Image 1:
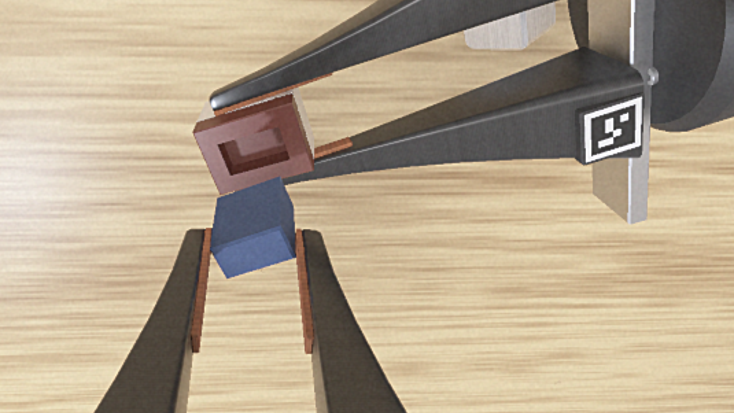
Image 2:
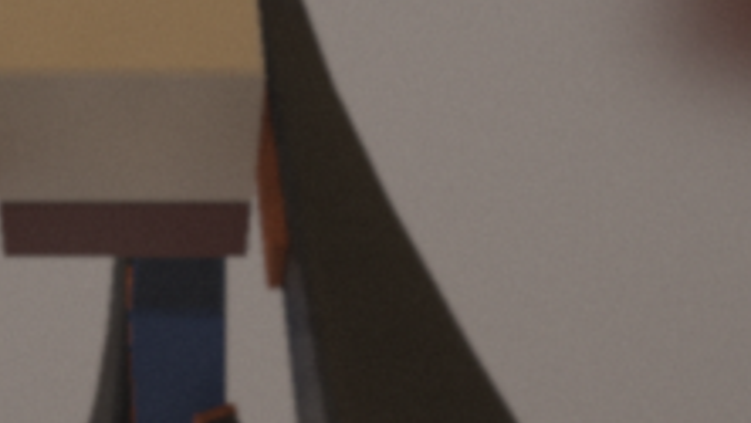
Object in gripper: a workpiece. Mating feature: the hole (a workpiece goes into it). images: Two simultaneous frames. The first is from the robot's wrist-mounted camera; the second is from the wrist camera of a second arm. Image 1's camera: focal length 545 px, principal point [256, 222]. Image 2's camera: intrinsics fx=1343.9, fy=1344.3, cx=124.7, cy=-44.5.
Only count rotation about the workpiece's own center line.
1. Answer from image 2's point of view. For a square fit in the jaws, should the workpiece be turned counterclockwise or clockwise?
Counterclockwise
